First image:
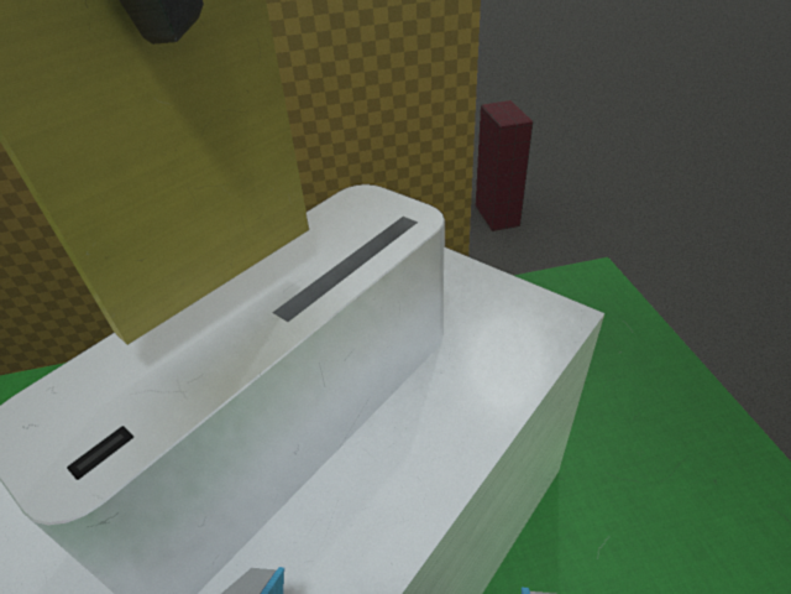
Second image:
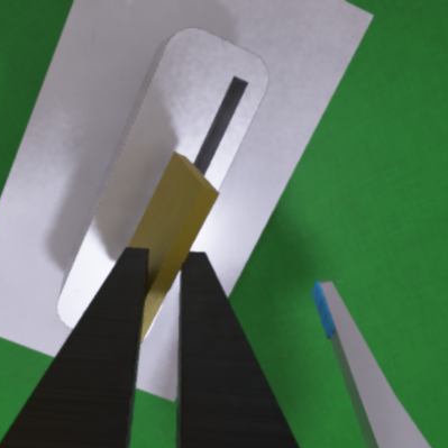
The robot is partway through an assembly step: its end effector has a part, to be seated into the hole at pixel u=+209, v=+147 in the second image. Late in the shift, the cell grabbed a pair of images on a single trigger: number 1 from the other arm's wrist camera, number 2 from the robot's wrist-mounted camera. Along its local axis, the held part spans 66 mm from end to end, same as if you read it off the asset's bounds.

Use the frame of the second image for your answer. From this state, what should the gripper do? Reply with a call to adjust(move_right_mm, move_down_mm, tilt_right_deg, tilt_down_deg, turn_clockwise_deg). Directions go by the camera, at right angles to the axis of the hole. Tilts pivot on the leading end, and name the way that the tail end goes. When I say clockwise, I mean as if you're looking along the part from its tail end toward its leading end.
adjust(23.8, -25.3, -1, -1, -2)

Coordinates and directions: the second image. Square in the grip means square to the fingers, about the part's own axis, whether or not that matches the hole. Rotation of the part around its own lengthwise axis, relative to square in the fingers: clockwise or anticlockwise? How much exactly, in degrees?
clockwise, 23°
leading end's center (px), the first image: (222, 277)
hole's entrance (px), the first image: (352, 263)
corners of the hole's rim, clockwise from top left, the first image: (271, 312), (403, 215), (418, 222), (287, 322)
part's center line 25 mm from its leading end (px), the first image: (191, 189)
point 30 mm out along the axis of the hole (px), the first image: (338, 167)
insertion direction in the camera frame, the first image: [0.06, 0.74, 0.67]
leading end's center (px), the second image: (148, 218)
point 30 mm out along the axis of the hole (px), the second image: (223, 157)
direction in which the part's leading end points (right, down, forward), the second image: [-0.04, -0.32, 0.95]
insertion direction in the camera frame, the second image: [-0.02, -0.31, 0.95]
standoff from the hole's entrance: 11 mm
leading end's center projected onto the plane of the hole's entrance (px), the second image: (147, 211)
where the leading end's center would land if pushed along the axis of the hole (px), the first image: (234, 310)
